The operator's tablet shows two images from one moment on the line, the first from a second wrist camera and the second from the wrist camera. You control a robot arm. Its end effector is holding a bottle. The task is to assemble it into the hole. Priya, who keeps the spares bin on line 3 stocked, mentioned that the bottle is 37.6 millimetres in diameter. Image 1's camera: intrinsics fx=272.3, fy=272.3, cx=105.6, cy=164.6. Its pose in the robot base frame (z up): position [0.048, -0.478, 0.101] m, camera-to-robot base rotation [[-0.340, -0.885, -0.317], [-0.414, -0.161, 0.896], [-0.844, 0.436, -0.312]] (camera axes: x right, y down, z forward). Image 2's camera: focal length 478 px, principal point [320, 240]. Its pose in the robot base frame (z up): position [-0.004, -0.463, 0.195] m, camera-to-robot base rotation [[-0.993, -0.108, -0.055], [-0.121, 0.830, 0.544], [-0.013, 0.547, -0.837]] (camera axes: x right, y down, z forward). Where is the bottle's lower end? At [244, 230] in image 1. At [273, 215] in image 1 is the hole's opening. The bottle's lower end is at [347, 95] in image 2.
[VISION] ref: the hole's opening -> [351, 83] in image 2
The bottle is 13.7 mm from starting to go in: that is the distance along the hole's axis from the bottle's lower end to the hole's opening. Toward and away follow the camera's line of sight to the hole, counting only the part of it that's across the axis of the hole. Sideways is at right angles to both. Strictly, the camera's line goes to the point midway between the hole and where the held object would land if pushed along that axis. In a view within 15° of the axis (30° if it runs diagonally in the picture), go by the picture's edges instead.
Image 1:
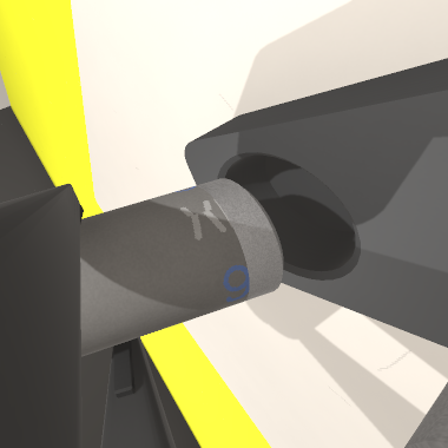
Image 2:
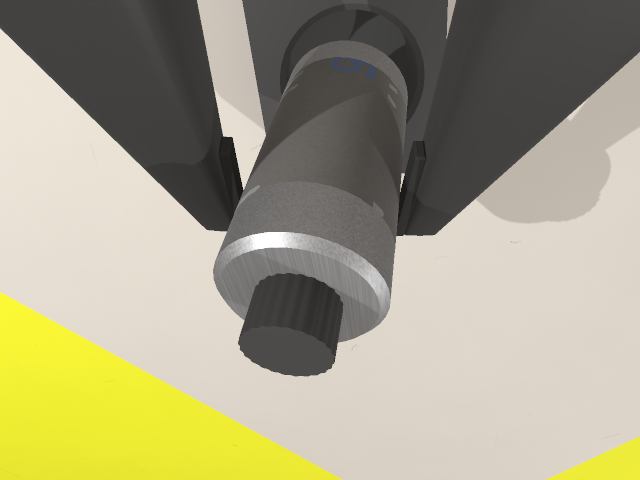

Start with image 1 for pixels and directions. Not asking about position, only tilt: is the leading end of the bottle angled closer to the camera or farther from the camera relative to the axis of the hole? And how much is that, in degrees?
5° closer
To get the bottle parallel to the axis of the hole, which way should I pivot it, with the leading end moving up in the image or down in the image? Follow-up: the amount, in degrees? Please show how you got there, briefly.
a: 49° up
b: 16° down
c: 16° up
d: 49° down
Leading end at [244, 230]
50 mm back along its center line: [100, 276]
If it were straight, that would be at [120, 323]
The difference has a component of 51.8 px up in the image
At about 3.64 px/mm, that's 51.8 / 3.64 = 14.2 mm
Its back end leans asin(14.2 / 50) = 16° that way, so its leading end points down in the image
Answer: c
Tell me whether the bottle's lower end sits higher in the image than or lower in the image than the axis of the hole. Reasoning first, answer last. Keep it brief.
Leading end at [244, 230], hole at [273, 215]
Gap along the axis ≈ 13.7 mm
Pushed straight in, it lands at [271, 210]
Its miss has a component of 5.1 px up in the image
Scale that way ≈ 3.25 px/mm
Offset = 5.1 / 3.25 = 1.6 mm
Answer: Higher
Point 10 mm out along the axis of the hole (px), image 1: [253, 230]
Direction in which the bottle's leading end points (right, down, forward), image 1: [0.96, -0.26, 0.09]
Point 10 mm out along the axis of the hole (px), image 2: [353, 91]
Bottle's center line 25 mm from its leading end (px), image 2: [336, 143]
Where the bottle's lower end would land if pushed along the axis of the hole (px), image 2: [346, 83]
